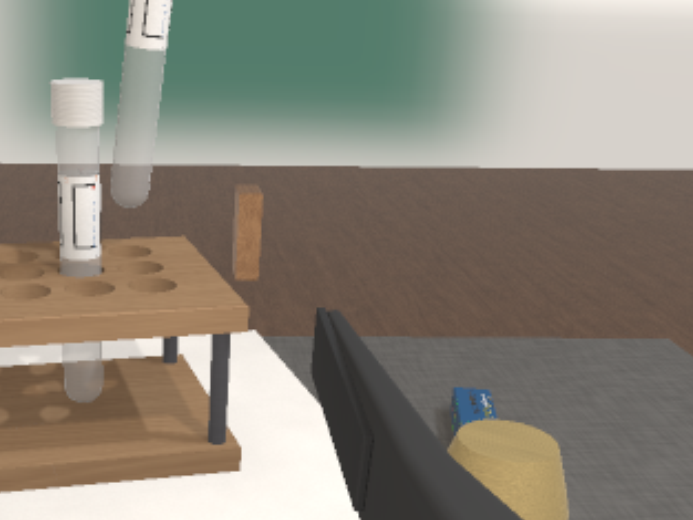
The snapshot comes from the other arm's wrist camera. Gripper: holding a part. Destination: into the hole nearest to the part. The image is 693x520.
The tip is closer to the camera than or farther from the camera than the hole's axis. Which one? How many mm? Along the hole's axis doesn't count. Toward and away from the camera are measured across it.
Can't tell exactly from this view: probably between 2 mm closer and 9 mm farther. I'd look again from closer, or from another side.

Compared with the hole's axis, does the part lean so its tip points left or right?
Left

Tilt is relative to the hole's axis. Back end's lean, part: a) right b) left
a

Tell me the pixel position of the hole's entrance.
(129, 251)

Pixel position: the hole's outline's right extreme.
(151, 251)

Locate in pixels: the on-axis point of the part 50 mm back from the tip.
(147, 29)

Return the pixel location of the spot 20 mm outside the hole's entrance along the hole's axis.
(129, 185)

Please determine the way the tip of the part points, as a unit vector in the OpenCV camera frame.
[-0.12, 0.89, 0.44]

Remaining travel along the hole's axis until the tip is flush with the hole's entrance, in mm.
13 mm

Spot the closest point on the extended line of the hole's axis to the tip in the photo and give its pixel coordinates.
(129, 208)

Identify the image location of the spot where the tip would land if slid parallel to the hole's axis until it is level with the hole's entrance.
(127, 249)
